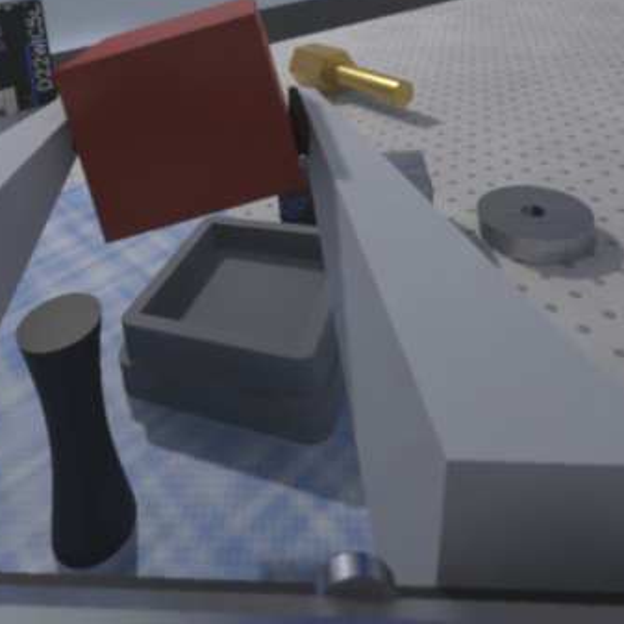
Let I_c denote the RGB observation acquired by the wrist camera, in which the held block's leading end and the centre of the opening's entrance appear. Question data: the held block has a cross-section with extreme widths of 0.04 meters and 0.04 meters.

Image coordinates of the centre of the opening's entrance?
(247, 272)

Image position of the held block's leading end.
(212, 174)

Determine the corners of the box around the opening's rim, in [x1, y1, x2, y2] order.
[138, 222, 343, 344]

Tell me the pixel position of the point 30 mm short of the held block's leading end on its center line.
(173, 46)

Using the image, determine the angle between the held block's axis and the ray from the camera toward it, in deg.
70°

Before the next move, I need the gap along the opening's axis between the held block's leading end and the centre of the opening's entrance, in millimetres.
40.5 mm

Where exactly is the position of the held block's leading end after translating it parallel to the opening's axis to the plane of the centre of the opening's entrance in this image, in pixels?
(237, 343)

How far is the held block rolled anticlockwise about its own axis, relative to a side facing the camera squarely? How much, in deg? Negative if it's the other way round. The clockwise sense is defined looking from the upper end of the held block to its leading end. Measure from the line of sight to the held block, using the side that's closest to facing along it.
-10

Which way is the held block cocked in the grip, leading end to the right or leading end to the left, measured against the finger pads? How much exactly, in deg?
right, 18°

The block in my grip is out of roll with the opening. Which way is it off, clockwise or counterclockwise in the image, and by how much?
Counterclockwise, by 23°.

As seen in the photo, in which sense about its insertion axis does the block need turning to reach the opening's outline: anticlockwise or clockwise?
clockwise

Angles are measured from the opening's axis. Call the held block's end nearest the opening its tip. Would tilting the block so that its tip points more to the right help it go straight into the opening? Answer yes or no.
no

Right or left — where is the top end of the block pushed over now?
It is pushed over to the left.

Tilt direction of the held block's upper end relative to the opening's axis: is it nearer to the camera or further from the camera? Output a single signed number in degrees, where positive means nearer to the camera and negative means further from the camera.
-4

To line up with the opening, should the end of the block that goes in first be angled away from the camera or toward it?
away

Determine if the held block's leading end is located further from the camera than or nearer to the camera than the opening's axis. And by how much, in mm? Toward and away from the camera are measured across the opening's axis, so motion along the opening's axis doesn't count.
nearer, 25.3 mm

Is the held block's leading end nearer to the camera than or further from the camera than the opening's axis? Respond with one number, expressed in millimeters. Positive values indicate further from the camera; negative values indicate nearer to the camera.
-25.3
